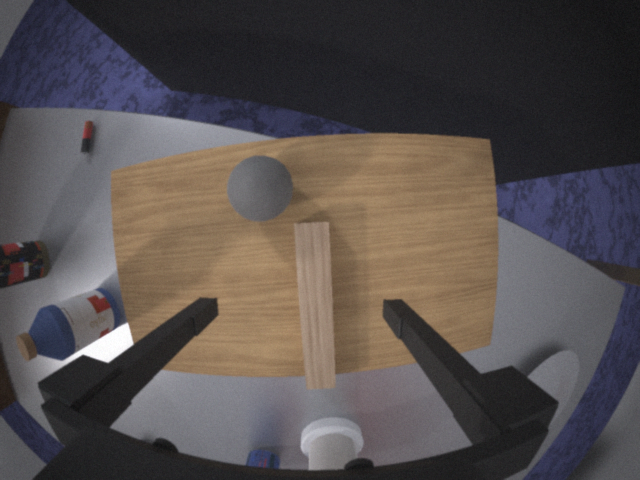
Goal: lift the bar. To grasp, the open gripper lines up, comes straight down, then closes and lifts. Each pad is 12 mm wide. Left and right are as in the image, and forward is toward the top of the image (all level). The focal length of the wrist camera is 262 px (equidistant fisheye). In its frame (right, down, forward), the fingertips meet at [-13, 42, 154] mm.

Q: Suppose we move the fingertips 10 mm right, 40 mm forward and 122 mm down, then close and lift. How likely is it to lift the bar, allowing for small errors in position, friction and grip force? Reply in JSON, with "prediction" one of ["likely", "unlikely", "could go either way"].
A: {"prediction": "likely"}

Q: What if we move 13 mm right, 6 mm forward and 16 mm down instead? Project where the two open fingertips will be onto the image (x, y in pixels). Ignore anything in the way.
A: [243, 291] and [396, 291]

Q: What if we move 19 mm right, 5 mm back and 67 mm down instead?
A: [266, 288] and [384, 287]

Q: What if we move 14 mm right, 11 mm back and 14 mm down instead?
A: [245, 316] and [395, 315]

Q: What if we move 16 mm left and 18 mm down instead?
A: [205, 297] and [352, 300]
